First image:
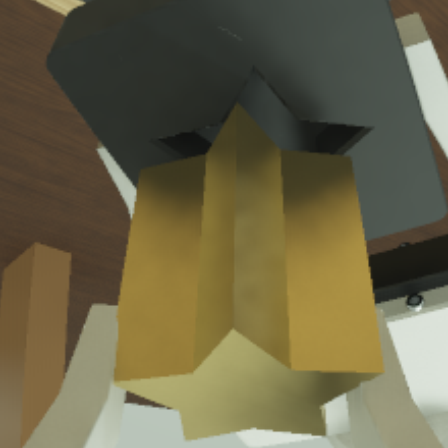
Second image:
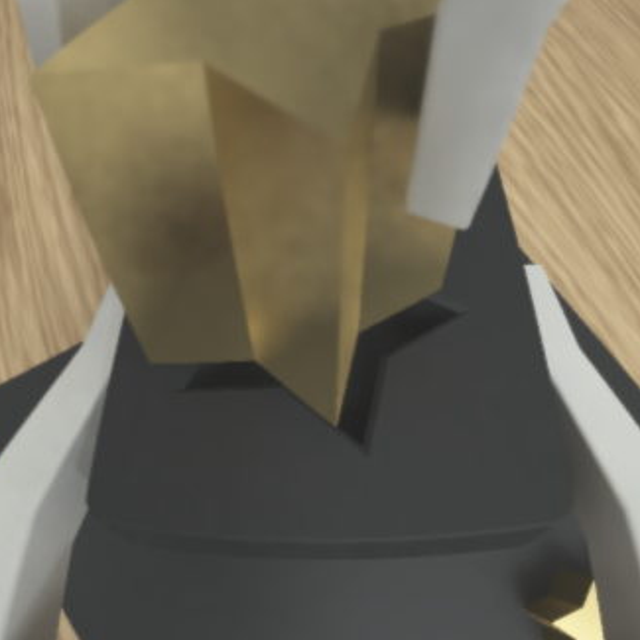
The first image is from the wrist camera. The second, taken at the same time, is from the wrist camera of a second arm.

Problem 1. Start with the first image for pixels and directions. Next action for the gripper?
Shift the grasped star-shaped piece 3.2 mm right and 1.4 mm toward the camera. Then guide it straight in.
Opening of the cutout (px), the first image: (263, 160)
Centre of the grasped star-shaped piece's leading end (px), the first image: (247, 187)
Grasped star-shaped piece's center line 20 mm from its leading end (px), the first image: (247, 266)
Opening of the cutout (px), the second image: (313, 312)
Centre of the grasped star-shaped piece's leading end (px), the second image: (287, 289)
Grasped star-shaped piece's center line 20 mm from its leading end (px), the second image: (279, 193)
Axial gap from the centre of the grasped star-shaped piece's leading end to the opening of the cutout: 6.1 mm
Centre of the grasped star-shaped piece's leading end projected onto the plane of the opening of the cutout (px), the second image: (289, 312)
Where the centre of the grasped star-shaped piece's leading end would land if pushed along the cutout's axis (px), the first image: (247, 165)
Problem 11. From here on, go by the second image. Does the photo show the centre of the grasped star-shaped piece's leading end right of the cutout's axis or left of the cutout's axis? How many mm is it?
3.5 mm left
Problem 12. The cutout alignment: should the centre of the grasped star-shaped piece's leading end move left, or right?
Right
